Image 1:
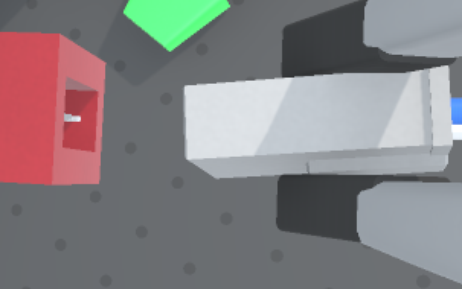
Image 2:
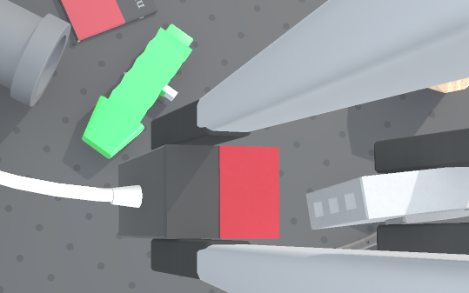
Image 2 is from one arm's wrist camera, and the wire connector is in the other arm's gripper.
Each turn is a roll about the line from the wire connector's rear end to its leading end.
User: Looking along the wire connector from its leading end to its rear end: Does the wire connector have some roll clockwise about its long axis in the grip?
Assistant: No

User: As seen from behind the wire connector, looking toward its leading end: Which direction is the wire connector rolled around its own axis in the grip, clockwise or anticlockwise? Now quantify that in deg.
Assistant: Clockwise, 5.5°

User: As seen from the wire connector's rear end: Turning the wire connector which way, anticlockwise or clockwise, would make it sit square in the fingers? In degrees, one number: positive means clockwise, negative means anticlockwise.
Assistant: -5.5
